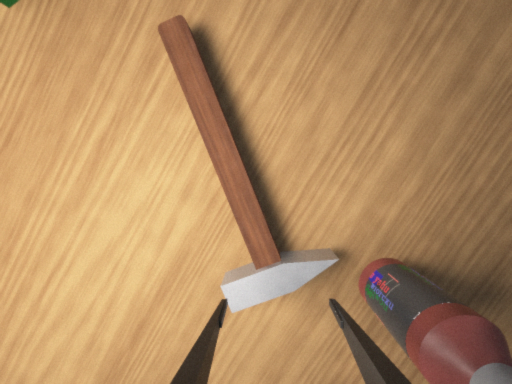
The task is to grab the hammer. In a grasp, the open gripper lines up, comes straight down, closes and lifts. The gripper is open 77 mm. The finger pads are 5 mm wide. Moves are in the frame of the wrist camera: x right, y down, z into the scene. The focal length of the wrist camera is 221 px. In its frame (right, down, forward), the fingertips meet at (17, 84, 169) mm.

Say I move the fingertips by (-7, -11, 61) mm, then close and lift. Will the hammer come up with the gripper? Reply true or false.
false

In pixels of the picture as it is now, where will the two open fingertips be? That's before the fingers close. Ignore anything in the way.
(228, 261) and (302, 261)

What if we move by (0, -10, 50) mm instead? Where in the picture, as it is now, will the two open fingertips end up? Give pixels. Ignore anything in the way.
(234, 266) and (312, 265)

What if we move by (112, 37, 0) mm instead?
(373, 349) and (476, 350)

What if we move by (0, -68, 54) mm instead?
(234, 207) and (310, 206)

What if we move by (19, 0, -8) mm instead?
(252, 306) and (359, 306)
